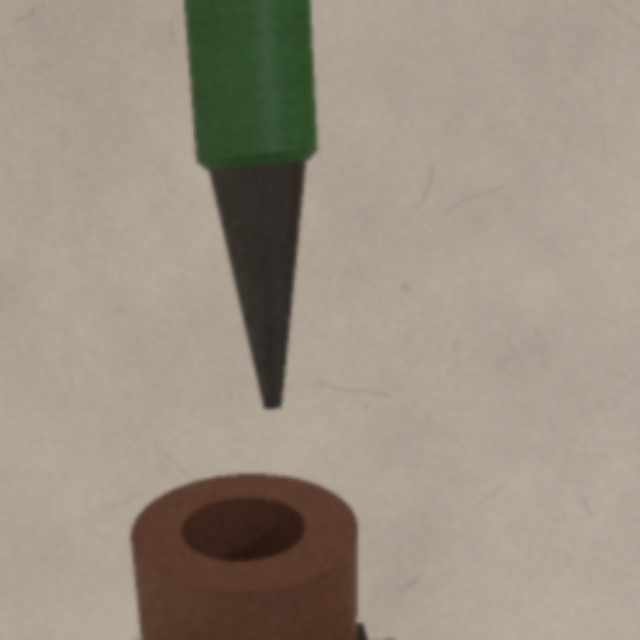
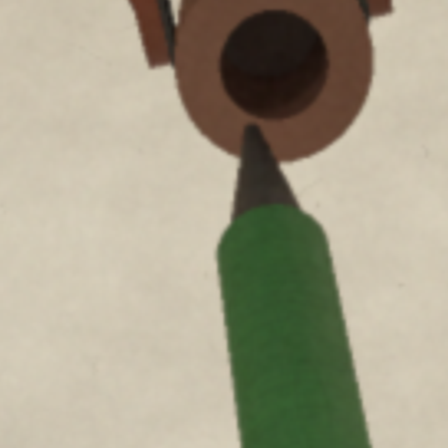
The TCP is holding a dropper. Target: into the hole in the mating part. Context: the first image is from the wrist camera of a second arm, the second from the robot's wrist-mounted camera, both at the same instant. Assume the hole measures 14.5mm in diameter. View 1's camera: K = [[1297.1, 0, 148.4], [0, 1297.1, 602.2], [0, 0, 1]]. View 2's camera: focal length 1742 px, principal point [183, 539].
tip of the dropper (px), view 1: [272, 407]
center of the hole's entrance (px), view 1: [243, 528]
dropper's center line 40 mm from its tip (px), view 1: [248, 26]
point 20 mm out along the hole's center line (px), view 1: [235, 368]
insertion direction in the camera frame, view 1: [0.08, 0.83, 0.56]
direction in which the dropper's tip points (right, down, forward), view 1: [0.09, 0.95, 0.29]
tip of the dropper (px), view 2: [251, 130]
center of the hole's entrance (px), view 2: [274, 65]
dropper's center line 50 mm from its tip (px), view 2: [293, 376]
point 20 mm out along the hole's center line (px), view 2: [279, 101]
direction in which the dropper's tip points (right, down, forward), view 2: [-0.06, -0.69, 0.72]
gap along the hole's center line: 13 mm
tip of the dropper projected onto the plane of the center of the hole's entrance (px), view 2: [249, 105]
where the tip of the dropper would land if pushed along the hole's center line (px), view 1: [275, 505]

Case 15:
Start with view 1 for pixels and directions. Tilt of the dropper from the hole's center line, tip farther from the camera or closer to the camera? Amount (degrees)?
closer, 17°

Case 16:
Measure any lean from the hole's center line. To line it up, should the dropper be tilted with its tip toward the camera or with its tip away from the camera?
Tilt it 17° with its tip away from the camera.

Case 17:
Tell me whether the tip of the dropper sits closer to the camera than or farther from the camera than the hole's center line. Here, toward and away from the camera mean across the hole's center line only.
farther

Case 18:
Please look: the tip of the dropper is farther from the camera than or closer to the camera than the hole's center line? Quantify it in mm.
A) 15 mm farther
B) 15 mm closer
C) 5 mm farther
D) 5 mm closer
C

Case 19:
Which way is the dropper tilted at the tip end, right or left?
Right

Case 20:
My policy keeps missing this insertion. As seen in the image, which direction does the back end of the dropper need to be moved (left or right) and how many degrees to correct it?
Right, 2 degrees
